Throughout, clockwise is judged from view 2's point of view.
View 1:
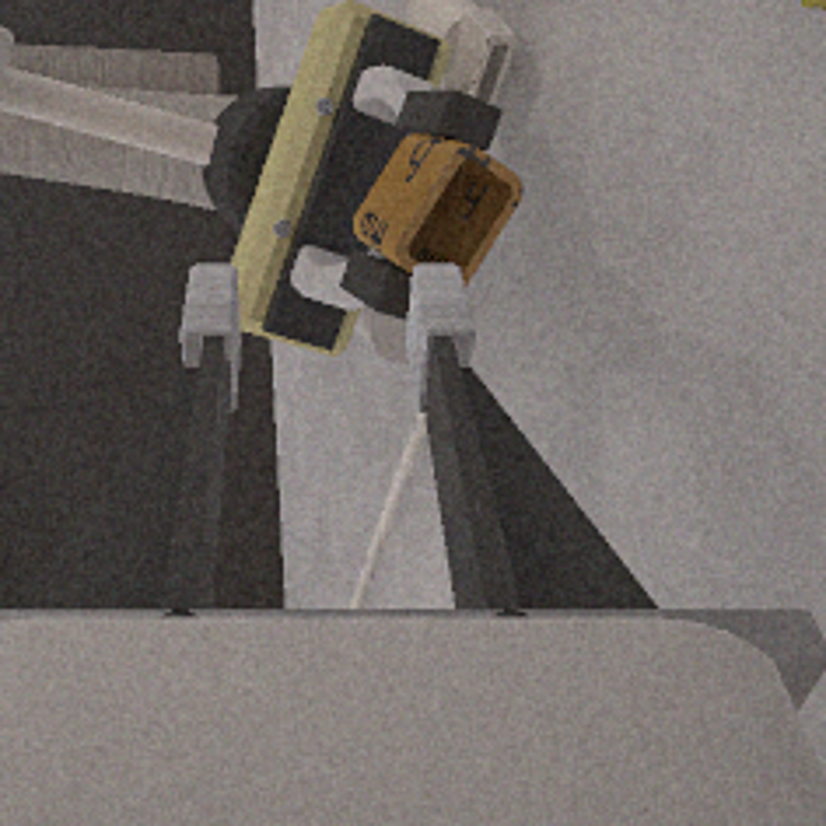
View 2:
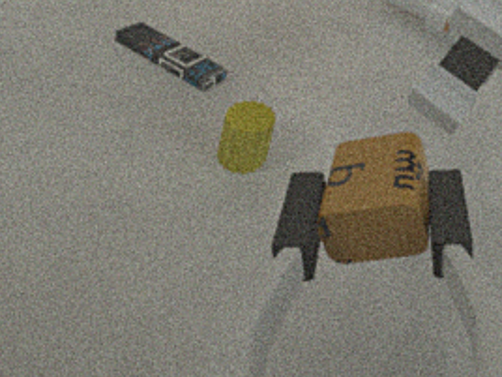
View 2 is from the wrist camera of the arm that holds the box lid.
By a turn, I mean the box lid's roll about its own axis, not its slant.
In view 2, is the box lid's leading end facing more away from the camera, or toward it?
Away
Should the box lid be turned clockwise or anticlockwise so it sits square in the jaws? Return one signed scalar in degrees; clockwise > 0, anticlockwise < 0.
13
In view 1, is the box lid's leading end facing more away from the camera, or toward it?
Toward
